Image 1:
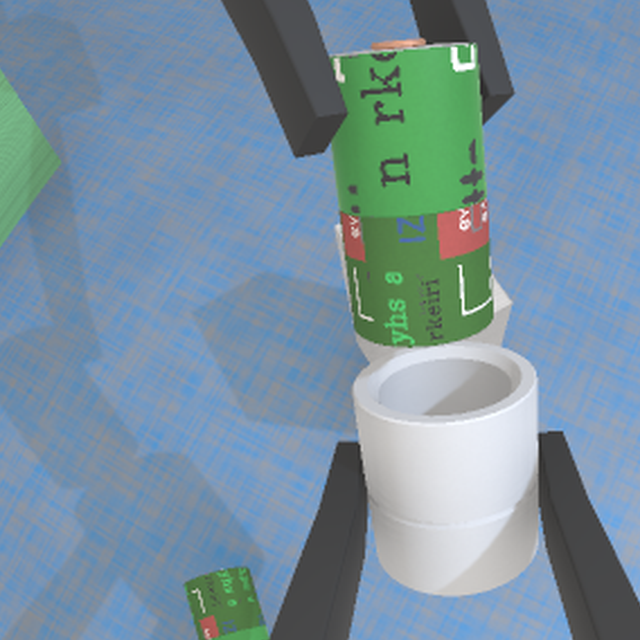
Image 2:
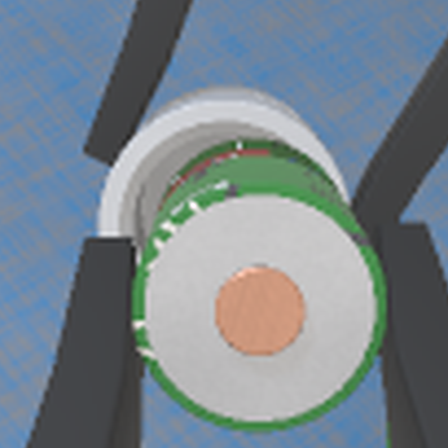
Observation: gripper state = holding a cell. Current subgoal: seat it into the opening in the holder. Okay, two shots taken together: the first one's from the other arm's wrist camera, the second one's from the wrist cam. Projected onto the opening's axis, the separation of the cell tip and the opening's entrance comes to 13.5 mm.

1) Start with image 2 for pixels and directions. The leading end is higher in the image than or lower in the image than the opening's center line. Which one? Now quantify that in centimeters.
0.11 cm higher
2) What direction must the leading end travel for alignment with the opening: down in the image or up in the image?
Down
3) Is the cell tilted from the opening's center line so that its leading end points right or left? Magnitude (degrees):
0 degrees
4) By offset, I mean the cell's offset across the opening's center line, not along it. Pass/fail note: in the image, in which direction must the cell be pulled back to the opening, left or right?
Left
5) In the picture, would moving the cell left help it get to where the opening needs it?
Yes
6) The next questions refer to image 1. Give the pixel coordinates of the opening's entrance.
(444, 377)
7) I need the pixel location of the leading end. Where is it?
(423, 320)
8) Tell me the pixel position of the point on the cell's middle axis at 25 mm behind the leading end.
(411, 189)
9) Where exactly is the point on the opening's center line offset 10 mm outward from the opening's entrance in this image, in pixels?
(440, 331)
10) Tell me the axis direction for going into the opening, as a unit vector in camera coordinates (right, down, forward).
[0.08, 0.87, 0.49]
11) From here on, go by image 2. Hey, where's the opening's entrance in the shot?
(224, 226)
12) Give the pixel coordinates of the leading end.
(252, 233)
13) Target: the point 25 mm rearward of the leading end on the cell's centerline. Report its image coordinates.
(255, 266)
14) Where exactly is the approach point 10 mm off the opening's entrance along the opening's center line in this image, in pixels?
(224, 237)
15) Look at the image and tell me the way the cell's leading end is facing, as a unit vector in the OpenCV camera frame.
[0.00, -0.14, 0.99]
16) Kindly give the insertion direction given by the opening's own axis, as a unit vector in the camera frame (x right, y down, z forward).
[0.00, -0.14, 0.99]
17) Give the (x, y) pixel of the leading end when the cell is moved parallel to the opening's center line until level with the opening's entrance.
(250, 219)
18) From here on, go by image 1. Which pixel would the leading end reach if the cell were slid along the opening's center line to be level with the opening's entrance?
(429, 384)
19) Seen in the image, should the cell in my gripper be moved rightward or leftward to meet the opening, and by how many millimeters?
Rightward, 2.9 mm
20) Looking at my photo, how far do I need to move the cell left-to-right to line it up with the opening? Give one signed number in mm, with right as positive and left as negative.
+2.9 mm
